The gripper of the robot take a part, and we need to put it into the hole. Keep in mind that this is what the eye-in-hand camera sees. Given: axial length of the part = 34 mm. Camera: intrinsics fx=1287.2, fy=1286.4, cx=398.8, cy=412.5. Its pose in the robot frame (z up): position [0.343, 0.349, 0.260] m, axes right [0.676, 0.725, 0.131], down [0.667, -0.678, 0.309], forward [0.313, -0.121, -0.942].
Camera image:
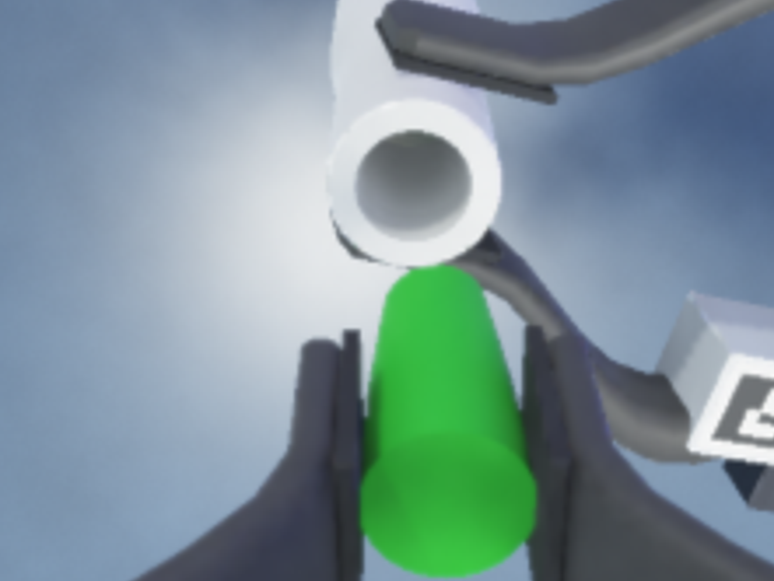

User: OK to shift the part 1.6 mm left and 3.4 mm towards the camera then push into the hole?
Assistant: Yes. It's already straight, so go ahead.
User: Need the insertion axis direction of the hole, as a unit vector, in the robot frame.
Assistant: [-0.08, 0.24, -0.97]
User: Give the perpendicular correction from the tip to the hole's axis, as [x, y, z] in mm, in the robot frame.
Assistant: [-3.7, 0.8, 0.5]
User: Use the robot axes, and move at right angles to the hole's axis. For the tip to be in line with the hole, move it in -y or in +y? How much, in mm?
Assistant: +y, 0.8 mm
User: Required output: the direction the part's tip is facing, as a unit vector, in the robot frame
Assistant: [-0.08, 0.24, -0.97]
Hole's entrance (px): x=413, y=187
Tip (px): x=435, y=313
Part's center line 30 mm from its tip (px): x=445, y=477
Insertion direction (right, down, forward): [-0.01, -0.52, 0.86]
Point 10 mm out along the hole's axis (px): x=415, y=219
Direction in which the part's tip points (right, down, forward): [-0.01, -0.52, 0.86]
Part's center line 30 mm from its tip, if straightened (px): x=445, y=477
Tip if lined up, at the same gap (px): x=417, y=283
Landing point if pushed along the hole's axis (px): x=428, y=213
